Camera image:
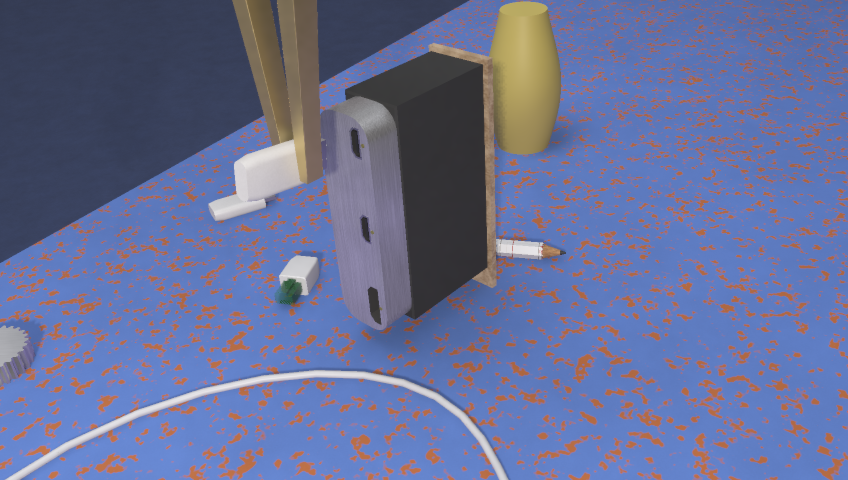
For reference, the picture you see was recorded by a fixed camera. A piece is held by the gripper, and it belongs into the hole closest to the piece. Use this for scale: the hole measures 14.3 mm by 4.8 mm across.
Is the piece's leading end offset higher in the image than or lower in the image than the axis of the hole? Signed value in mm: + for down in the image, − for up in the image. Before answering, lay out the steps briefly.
Tip at (323, 152), hole at (355, 142)
Gap along the axis ≈ 20.0 mm
Pushed straight in, it lands at (355, 137)
Its miss has a component of 5.3 px up in the image
Scale that way ≈ 2.12 px/mm
Offset = 5.3 / 2.12 = 2.5 mm
Final answer: -2.5
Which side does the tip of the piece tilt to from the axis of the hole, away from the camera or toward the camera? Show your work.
If it were straight, the piece would be seen about 56° from end-on
It's seen about 52° from end-on
Its tail end leans 56 - 52 = 4° toward the camera, so its tip points away from the camera
Final answer: away
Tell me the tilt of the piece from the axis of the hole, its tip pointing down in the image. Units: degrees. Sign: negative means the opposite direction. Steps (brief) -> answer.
Tip at (323, 152)
30 mm back along its center line: (272, 170)
If it were straight, that would be at (272, 178)
The difference has a component of 6.9 px up in the image
At about 2.31 px/mm, that's 6.9 / 2.31 = 3.0 mm
Its tail end leans asin(3.0 / 30) = 6° that way, so its tip points down in the image
Final answer: +6
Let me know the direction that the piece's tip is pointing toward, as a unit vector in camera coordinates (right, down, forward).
[0.67, -0.33, 0.66]
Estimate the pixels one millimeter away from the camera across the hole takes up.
1.2
